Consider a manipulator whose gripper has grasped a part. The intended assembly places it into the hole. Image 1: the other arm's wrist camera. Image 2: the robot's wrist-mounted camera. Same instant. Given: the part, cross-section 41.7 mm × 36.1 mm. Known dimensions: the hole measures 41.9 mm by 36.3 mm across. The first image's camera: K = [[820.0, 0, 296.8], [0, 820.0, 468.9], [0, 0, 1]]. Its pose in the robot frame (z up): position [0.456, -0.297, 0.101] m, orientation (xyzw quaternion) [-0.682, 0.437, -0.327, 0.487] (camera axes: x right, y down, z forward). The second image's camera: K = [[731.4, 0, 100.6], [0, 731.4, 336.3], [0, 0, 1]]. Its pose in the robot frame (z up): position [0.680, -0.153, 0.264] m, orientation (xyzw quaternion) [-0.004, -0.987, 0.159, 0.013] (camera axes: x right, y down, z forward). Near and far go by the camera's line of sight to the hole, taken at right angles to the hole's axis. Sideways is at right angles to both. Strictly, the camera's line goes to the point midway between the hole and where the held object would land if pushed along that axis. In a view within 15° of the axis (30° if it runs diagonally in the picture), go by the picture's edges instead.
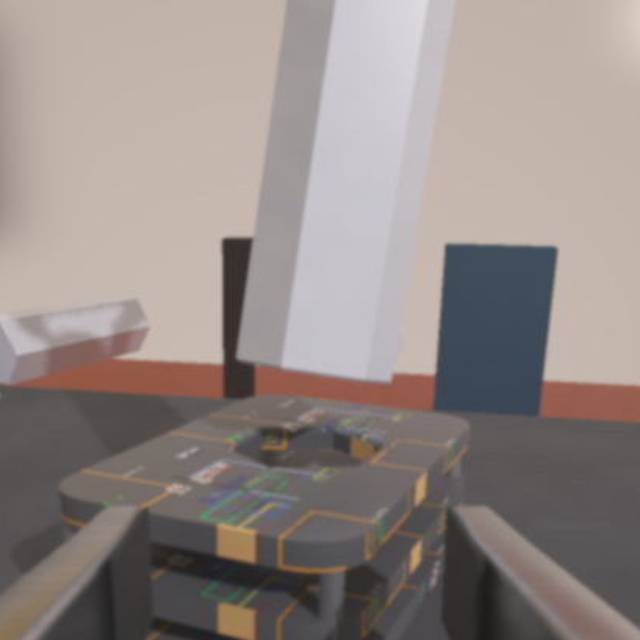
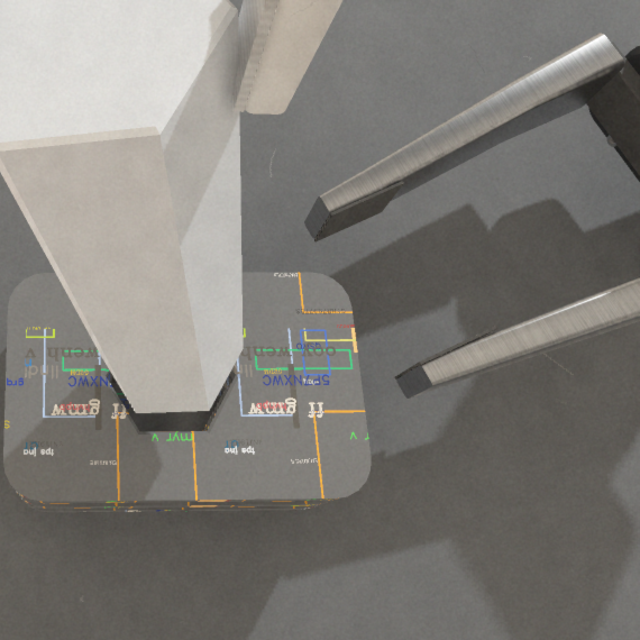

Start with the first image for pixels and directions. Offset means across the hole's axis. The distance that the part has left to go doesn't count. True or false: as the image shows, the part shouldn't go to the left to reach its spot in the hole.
False
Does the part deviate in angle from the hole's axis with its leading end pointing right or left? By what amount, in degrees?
7.4° left
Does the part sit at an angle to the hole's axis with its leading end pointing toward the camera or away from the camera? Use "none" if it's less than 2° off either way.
Toward
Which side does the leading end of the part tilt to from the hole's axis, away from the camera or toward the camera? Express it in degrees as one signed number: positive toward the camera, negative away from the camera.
9.8
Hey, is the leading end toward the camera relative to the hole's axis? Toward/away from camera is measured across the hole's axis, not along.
No
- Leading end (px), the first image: [314, 372]
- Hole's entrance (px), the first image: [305, 445]
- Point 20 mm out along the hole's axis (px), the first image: [306, 372]
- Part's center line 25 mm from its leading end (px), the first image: [329, 277]
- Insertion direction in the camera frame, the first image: [-0.02, 0.95, 0.31]
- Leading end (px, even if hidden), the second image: [171, 353]
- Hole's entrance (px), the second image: [171, 374]
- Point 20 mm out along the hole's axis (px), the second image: [179, 356]
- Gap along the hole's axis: 19.6 mm
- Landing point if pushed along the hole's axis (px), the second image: [164, 371]
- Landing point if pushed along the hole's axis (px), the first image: [312, 443]
